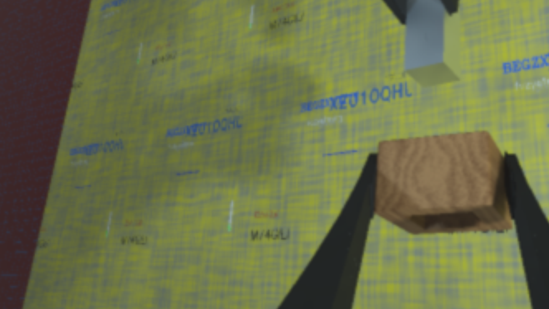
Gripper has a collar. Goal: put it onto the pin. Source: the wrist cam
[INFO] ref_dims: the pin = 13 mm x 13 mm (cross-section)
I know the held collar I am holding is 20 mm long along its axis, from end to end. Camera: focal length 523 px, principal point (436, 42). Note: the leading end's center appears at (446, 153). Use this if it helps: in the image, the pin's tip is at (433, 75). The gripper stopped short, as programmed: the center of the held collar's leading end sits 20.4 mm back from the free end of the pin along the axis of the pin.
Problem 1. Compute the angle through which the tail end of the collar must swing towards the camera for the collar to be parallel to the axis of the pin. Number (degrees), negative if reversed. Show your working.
Leading end at (446, 153)
10 mm back along its center line: (446, 186)
If it were straight, that would be at (446, 186)
The difference has a component of 0.0 px farther from the camera
At about 0.92 px/mm, that's 0.0 / 0.92 = 0.0 mm
Its tail end leans asin(0.0 / 10) = 0° that way
Answer: 0

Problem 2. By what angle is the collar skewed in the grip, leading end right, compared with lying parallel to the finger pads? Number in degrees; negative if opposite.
0

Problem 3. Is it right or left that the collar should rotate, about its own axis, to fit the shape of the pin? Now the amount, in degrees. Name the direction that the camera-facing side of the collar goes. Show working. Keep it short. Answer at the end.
Across its leading end, its midline runs from (396, 158) to (499, 149)
Matched to the pin, that would run from (399, 160) to (497, 146)
So it's rolled about 8° right
Answer: Left, 8°

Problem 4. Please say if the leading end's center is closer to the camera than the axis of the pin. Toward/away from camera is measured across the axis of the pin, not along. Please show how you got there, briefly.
Leading end at (446, 153), pin at (433, 75)
Gap along the axis ≈ 20.4 mm
Pushed straight on, it lands at (446, 93)
Its miss has a component of 17.8 px farther from the camera
Scale that way ≈ 1.39 px/mm
Offset = 17.8 / 1.39 = 12.8 mm
Answer: No

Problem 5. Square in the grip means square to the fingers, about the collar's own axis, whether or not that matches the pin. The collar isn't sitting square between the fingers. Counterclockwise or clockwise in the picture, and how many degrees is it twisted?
Counterclockwise, 17°

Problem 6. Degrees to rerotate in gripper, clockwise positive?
+17°

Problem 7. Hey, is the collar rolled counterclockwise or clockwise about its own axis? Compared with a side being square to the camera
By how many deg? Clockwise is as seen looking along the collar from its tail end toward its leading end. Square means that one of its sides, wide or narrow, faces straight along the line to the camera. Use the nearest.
Counterclockwise, 16°

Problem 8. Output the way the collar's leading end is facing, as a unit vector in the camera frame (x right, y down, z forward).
[0.01, -0.86, 0.51]

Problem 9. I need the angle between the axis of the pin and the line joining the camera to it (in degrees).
63°

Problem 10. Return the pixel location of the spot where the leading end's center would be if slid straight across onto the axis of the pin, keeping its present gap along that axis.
(432, 139)
